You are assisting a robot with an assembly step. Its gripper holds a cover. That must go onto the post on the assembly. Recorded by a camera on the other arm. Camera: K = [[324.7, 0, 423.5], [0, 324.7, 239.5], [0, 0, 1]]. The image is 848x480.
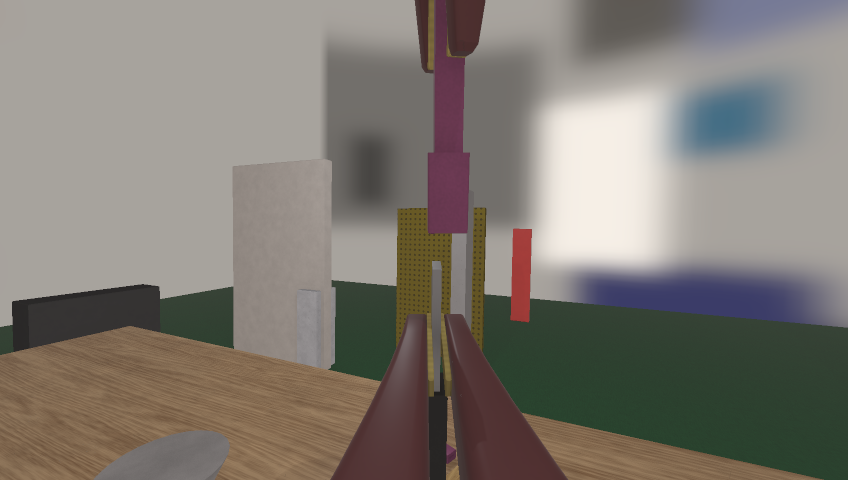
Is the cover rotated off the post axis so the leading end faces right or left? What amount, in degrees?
0°

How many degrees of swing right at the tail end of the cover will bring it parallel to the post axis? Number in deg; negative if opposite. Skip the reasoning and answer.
0

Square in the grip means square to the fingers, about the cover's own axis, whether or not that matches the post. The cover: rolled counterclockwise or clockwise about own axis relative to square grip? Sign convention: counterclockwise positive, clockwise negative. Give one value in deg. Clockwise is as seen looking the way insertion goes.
-15

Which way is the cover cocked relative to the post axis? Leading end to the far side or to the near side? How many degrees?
Near side, 4°

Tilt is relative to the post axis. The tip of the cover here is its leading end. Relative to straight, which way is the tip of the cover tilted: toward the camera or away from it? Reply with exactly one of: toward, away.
toward

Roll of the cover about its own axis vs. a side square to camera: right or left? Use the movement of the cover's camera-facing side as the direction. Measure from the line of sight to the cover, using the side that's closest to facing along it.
Right

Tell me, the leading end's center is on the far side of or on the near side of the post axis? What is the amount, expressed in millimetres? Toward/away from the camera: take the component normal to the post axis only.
Far side, 2.5 mm

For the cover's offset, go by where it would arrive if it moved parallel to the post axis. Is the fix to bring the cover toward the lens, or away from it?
Toward the lens, 2.5 mm.

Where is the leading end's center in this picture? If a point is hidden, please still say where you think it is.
x=446, y=228

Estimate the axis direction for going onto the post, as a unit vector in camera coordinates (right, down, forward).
[0.00, 0.96, 0.27]

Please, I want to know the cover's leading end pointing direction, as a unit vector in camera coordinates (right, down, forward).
[0.00, 0.98, 0.21]

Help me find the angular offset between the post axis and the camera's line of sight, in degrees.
70°

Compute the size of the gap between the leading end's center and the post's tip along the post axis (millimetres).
10.9 mm

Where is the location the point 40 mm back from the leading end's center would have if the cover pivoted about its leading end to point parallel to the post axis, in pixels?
x=448, y=87

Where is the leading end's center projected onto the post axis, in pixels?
x=437, y=230

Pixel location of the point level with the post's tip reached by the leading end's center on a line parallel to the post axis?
x=445, y=262

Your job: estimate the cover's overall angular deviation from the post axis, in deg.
4°
